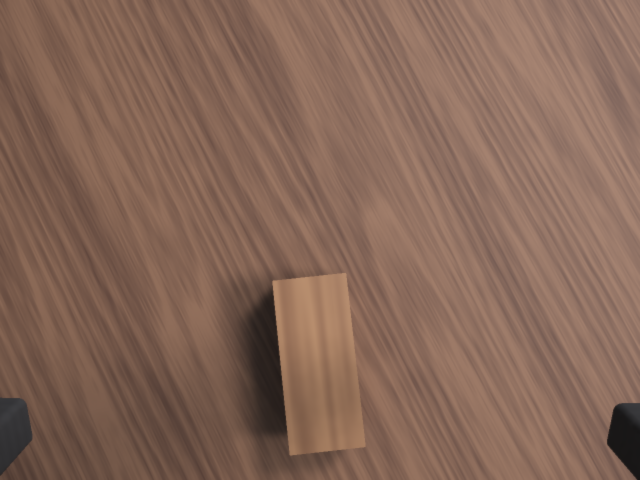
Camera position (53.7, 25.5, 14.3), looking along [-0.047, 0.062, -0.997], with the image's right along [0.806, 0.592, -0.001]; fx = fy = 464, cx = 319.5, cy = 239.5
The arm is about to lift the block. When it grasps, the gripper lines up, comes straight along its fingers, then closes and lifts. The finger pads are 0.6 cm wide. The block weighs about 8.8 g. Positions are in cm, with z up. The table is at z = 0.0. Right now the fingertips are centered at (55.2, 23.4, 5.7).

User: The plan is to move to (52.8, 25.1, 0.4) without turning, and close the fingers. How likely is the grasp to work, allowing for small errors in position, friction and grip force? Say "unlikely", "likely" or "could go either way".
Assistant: likely

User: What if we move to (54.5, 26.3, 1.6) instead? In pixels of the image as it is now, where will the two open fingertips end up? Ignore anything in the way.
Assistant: (172, 268) and (554, 271)
